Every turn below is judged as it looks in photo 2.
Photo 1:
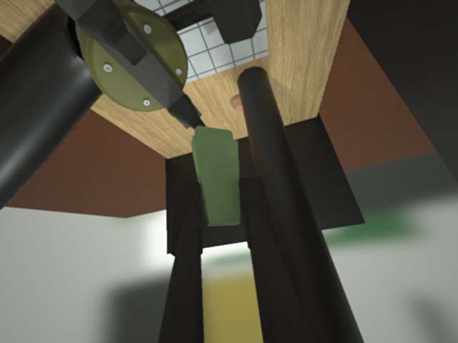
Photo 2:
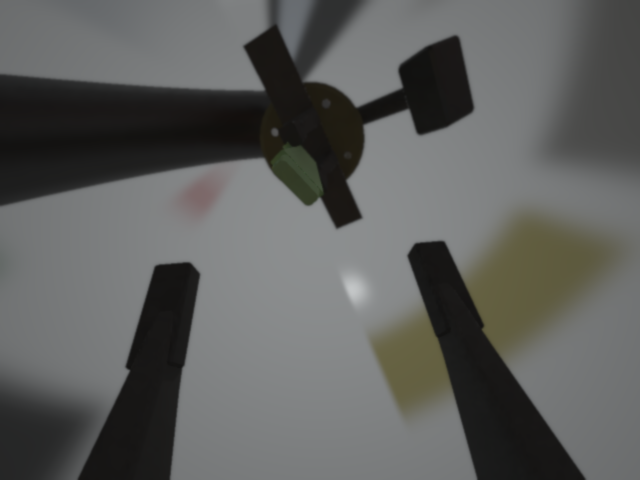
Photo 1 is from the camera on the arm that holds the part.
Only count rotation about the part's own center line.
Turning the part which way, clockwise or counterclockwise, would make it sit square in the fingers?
clockwise
